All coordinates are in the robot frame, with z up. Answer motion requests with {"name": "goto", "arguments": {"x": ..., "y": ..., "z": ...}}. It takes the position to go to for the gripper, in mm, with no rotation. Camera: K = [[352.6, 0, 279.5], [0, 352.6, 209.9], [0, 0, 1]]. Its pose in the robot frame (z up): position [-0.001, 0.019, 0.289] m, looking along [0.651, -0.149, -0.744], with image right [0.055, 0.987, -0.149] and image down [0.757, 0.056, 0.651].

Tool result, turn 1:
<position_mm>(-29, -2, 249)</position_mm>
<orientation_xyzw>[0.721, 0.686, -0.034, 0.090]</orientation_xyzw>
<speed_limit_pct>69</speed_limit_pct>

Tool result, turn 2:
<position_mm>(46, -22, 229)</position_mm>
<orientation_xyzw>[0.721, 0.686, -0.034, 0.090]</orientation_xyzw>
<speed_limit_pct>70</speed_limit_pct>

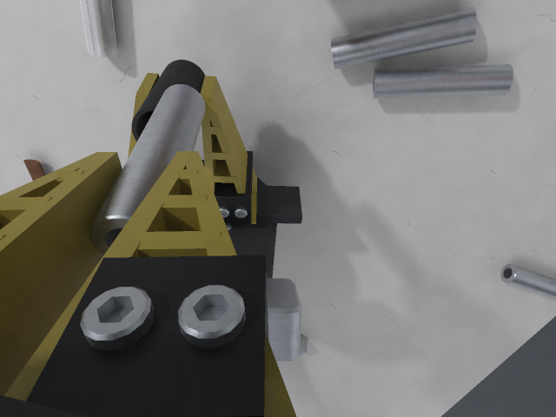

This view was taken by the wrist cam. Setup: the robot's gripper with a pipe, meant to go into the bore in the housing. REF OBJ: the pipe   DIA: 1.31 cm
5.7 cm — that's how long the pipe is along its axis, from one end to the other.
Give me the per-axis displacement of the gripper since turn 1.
(75, -20, -20)

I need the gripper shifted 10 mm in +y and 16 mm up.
{"name": "goto", "arguments": {"x": 46, "y": -12, "z": 245}}

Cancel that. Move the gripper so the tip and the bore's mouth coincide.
{"name": "goto", "arguments": {"x": 55, "y": -31, "z": 230}}
